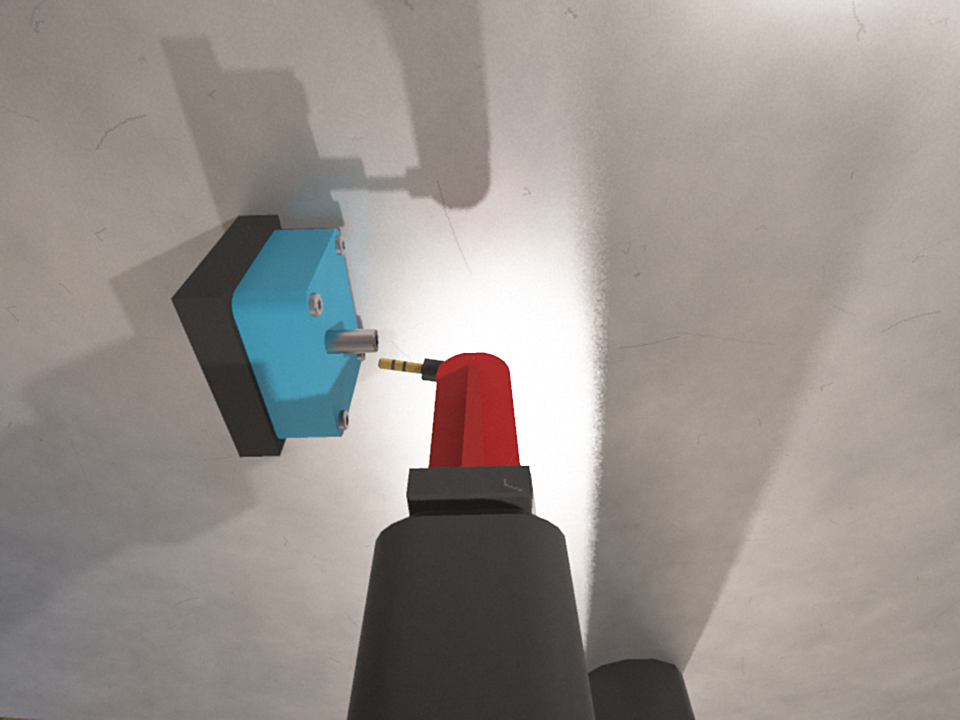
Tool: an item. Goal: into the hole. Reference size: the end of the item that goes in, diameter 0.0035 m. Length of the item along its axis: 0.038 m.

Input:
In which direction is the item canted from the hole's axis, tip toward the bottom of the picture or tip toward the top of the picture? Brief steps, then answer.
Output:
Tip at (379, 362)
10 mm back along its center line: (410, 367)
If it were straight, that would be at (411, 362)
The difference has a component of 5.1 px toward the bottom of the picture
At about 3.2 px/mm, that's 5.1 / 3.2 = 1.6 mm
Its tail end leans asin(1.6 / 10) = 9° that way, so its tip points toward the top of the picture
=> up
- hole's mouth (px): (376, 340)
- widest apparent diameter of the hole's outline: 12 px
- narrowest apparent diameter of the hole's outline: 2 px
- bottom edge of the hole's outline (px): (376, 346)
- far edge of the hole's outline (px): (377, 340)
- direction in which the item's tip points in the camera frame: [-0.99, -0.14, 0.03]
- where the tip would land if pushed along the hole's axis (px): (378, 363)
